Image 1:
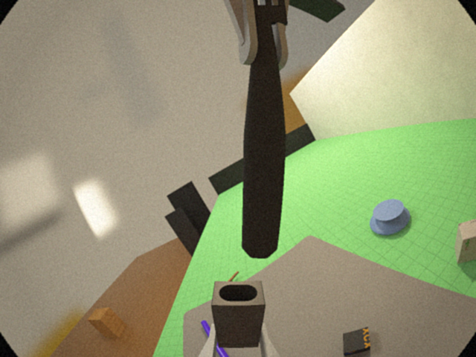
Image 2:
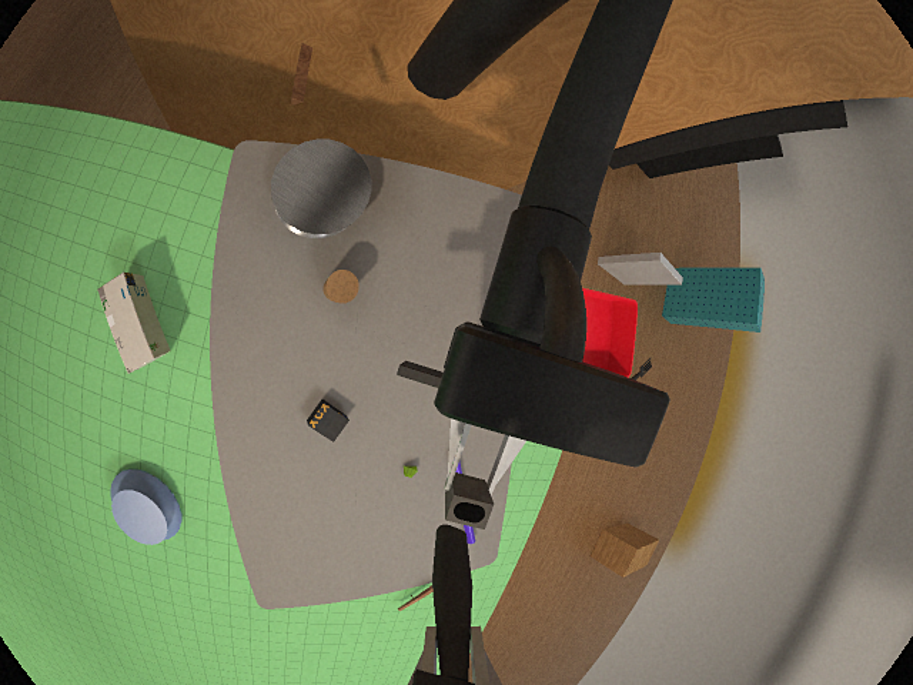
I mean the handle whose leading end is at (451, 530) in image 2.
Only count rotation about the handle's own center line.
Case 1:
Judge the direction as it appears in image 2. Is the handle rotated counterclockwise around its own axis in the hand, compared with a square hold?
no
